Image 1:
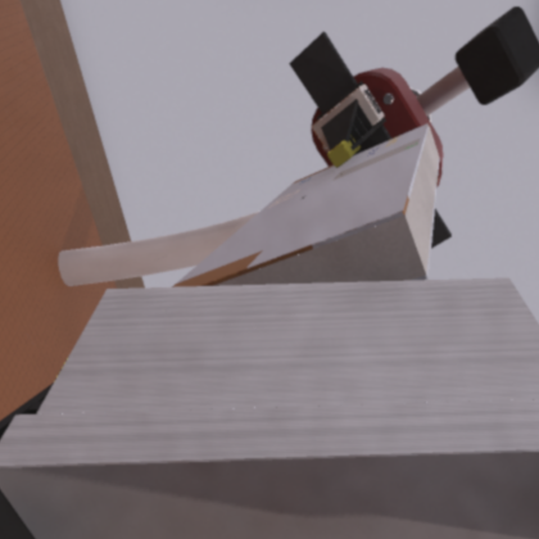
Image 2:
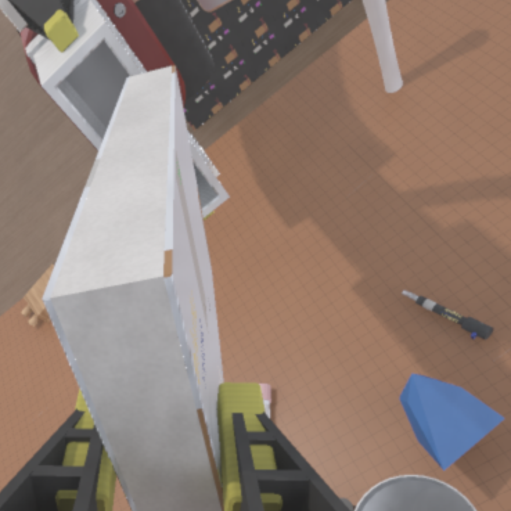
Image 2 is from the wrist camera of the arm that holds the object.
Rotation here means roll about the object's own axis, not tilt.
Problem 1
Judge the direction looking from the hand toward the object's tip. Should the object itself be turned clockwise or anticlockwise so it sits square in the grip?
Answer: Clockwise
